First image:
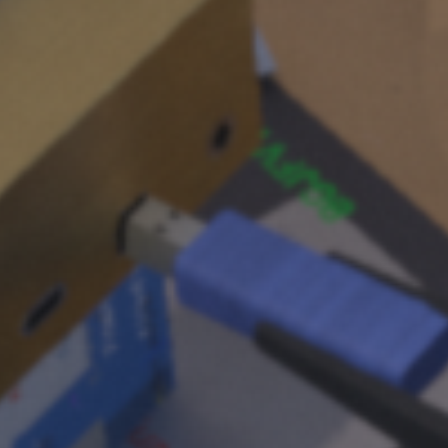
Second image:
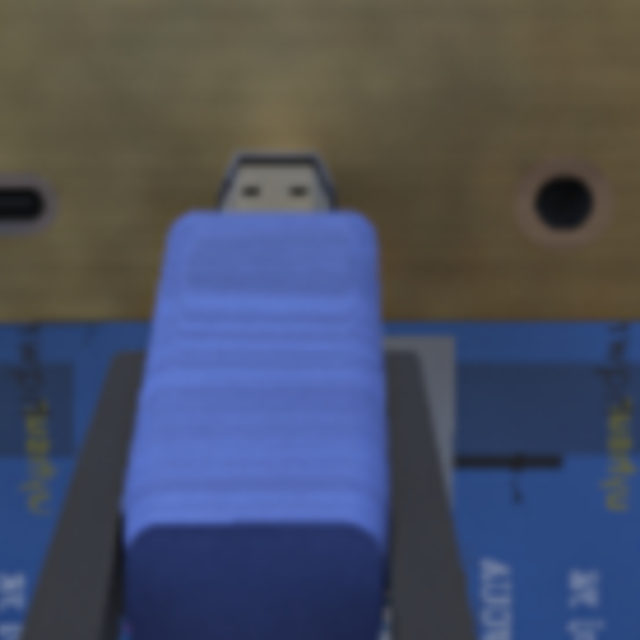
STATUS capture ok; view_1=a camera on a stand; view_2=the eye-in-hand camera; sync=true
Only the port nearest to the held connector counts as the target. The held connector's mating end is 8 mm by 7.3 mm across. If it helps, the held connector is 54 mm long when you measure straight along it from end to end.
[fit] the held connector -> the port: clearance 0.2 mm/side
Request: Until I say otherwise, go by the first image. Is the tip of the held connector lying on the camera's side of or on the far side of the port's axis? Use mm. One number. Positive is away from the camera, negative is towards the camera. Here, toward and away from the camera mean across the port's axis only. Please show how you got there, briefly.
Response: The first image: tip at (139, 224), port at (133, 221)
The second image: tip at (276, 209), port at (277, 203)
Let g be the gap along the axis, d the offset away from the first image's camera, and s the offset downward in the first image
s ≈ 0.0 mm
In the first image it looks 1.0 mm out along the axis: 0.88 g + 0.48 d = 1.0
In the second image it looks 0.0 mm across the axis (right is positive): 0.65 d - 0.76 s = 0.0
Solving: g = 1.1 mm, d = 0.0 mm
Final answer: 0.0
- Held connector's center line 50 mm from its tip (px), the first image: (406, 356)
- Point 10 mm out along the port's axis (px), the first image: (185, 247)
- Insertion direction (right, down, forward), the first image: [-0.77, -0.44, 0.47]
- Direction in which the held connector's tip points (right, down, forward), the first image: [-0.77, -0.44, 0.47]
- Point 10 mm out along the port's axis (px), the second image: (273, 256)
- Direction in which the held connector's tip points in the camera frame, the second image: [-0.02, -0.24, 0.97]
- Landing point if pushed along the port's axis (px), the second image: (277, 203)
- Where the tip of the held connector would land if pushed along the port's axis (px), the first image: (133, 221)
